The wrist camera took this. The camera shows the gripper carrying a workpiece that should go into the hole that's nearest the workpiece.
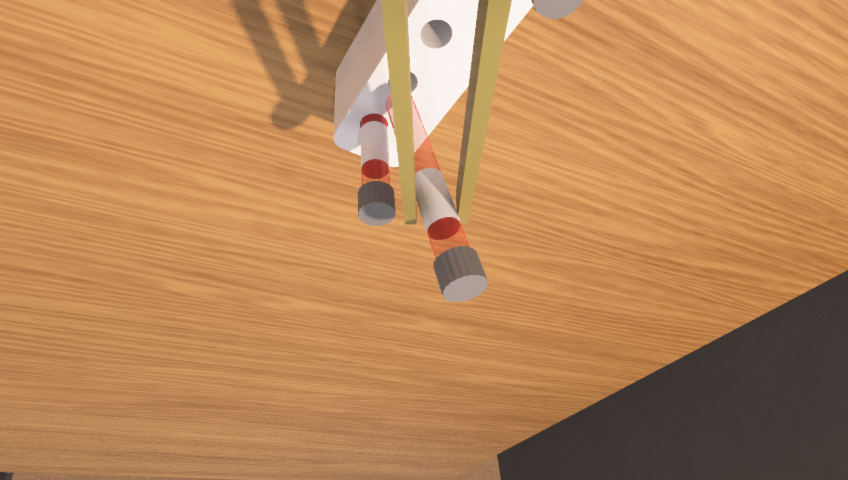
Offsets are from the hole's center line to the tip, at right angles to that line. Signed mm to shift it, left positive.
-2 mm

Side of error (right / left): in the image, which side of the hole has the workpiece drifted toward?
Left

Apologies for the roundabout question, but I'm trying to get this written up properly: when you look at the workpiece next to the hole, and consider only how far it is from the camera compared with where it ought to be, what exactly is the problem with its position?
It's too far from the camera

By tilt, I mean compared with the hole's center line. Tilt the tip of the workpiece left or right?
Right
